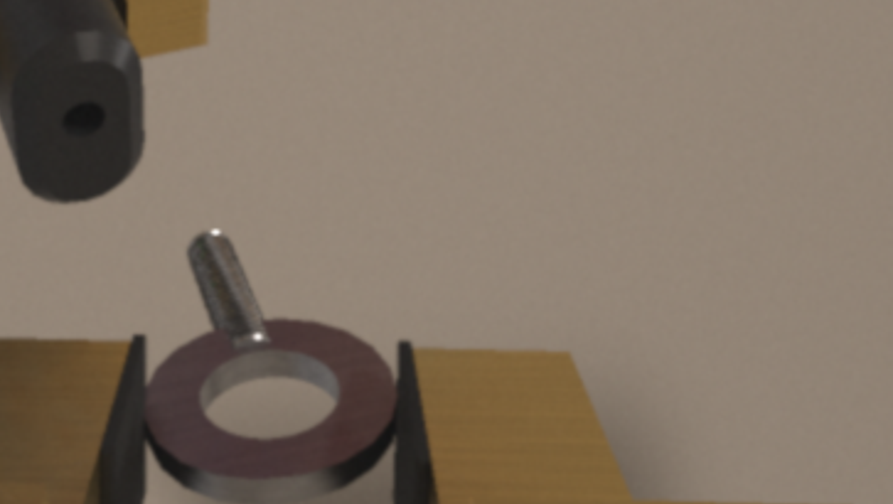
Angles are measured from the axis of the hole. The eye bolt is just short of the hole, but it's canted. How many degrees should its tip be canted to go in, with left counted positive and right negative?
+3°
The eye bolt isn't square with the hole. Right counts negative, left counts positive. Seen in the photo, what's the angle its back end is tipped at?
3°
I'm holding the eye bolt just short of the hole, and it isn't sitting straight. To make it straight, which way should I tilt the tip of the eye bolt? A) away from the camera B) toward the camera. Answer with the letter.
B
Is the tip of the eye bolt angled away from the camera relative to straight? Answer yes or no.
yes
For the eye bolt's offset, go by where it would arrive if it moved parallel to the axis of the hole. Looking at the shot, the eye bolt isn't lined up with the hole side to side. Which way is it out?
Right
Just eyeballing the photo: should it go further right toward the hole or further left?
It should go further left.
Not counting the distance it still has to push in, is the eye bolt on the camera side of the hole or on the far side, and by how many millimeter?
On the camera side, 1.3 mm.
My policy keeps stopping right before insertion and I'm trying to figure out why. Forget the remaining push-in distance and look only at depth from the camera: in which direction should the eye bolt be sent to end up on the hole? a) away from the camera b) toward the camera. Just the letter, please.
a
